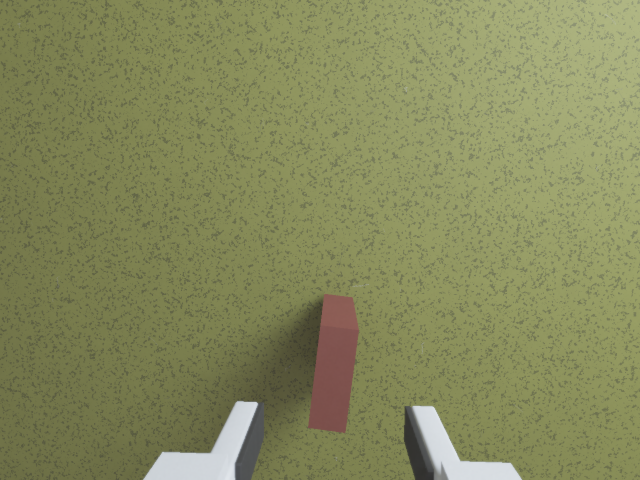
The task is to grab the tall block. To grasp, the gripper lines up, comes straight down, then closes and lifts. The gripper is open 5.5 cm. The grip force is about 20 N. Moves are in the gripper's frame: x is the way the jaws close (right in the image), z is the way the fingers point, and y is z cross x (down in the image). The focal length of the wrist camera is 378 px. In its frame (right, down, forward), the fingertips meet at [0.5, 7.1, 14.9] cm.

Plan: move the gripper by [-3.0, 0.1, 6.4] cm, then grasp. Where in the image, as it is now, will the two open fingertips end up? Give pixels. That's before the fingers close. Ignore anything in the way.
[232, 356] and [329, 358]

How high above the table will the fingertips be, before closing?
4.4 cm

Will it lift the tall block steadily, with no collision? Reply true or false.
false
